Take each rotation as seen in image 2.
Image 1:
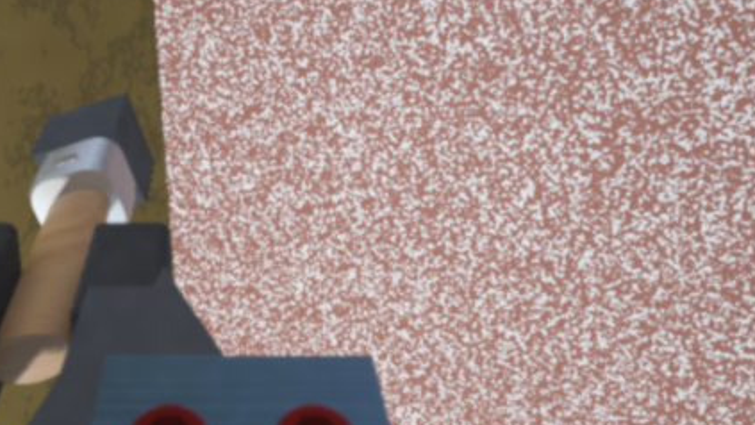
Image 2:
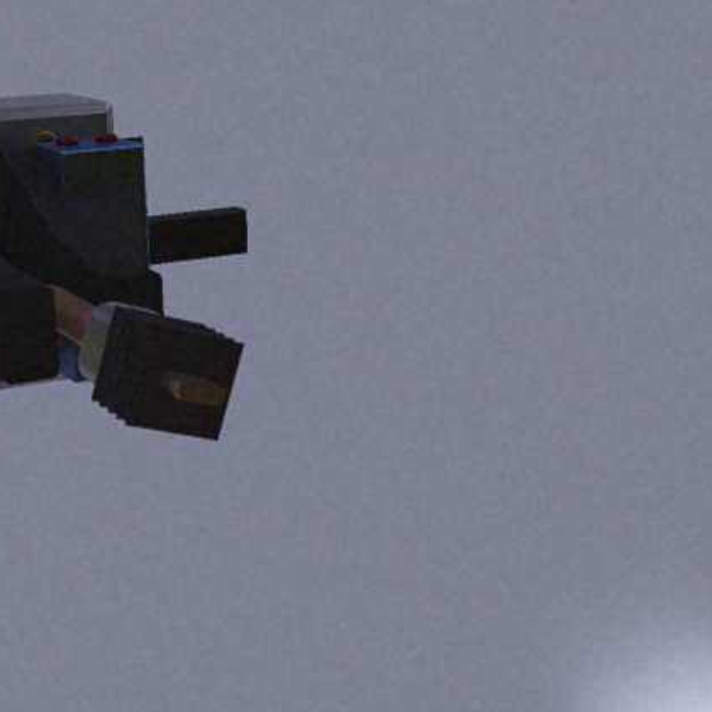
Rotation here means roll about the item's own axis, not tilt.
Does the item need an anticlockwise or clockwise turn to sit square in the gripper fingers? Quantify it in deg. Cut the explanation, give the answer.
19 degrees anticlockwise
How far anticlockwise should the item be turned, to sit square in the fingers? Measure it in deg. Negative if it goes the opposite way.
19
